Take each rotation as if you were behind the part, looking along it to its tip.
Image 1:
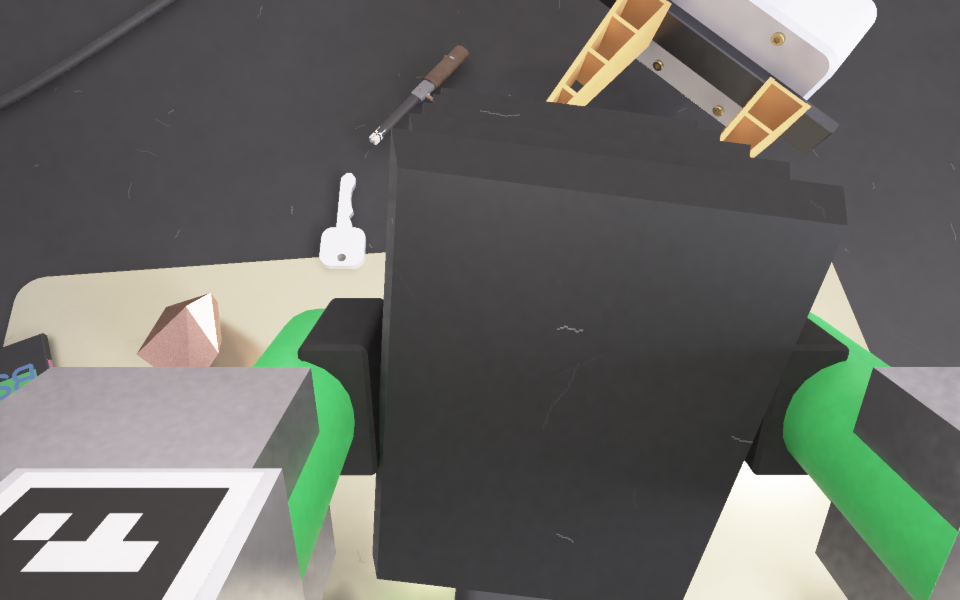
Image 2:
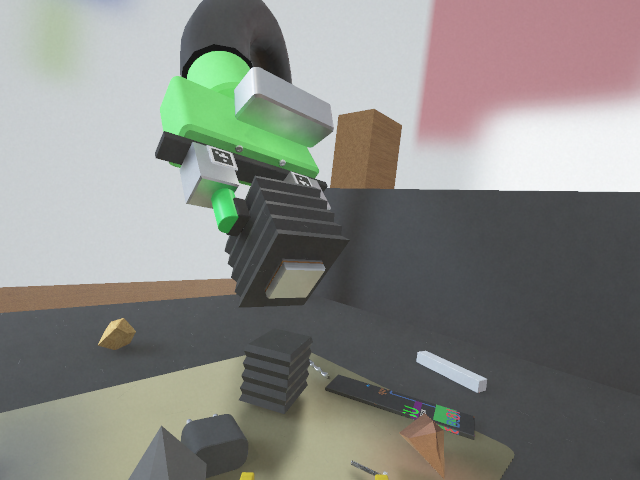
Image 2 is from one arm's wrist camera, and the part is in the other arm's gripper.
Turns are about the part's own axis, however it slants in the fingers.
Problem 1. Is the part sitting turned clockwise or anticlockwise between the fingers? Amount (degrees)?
7 degrees clockwise
